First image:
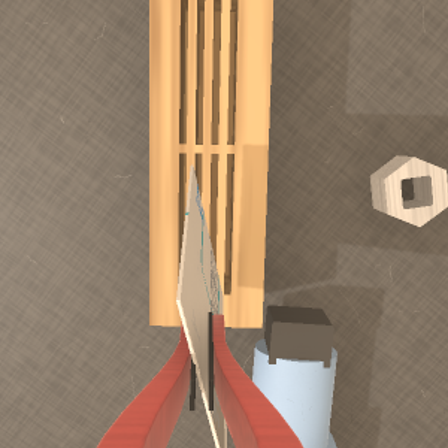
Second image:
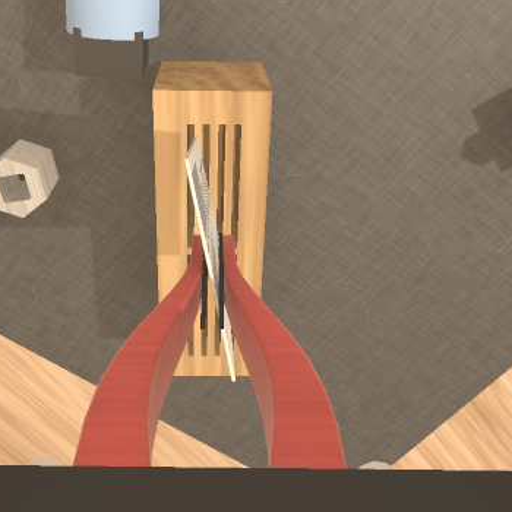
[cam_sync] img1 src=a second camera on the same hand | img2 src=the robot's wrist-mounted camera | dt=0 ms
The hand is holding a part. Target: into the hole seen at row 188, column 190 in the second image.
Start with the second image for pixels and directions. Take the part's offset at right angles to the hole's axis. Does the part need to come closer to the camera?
No.
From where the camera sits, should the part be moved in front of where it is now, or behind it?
behind
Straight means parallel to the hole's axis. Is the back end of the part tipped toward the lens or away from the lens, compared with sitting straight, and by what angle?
Toward the lens, 17.0°
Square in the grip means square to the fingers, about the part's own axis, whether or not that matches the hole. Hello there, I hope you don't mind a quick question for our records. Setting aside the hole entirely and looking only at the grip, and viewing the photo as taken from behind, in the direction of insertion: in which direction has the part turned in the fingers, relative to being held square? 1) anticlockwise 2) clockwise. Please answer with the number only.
1
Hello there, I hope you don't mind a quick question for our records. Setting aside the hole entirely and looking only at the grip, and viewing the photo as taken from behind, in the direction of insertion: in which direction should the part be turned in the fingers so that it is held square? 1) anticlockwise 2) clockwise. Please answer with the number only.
2
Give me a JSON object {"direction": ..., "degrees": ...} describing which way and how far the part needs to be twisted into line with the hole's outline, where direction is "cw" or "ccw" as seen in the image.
{"direction": "cw", "degrees": 12.4}
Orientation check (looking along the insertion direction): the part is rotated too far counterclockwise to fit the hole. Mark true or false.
True
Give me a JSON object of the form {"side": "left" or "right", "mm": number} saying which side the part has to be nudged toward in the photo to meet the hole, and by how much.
{"side": "left", "mm": 8.1}
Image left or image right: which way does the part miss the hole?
Image right
